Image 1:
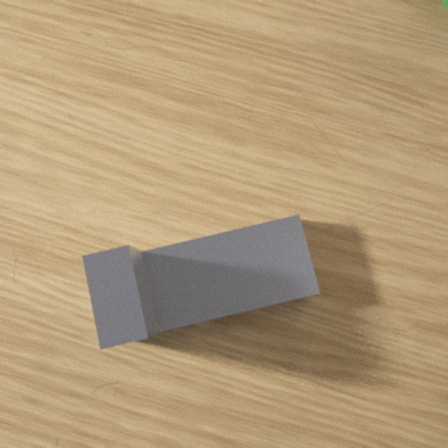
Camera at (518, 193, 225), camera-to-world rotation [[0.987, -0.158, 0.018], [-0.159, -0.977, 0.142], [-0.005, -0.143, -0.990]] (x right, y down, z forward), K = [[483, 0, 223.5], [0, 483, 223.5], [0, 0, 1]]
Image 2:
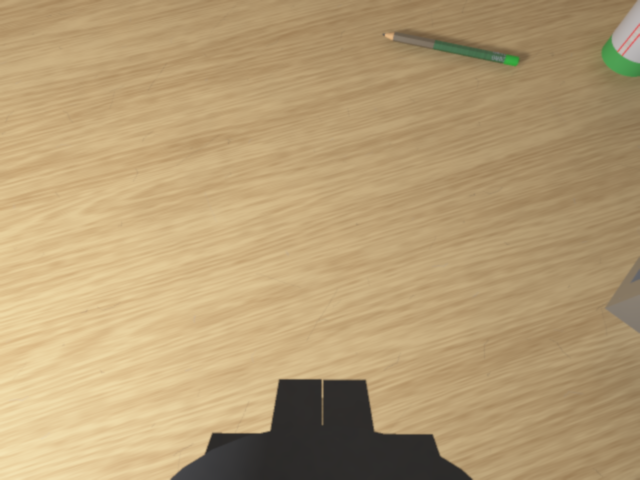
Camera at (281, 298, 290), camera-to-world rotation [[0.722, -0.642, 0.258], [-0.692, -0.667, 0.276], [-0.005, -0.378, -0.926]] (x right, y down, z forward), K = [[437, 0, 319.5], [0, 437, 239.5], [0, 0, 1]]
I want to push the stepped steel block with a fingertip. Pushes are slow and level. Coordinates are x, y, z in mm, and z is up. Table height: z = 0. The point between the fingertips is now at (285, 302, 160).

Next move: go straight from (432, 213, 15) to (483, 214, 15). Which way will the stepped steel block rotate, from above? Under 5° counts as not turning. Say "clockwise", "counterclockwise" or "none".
clockwise
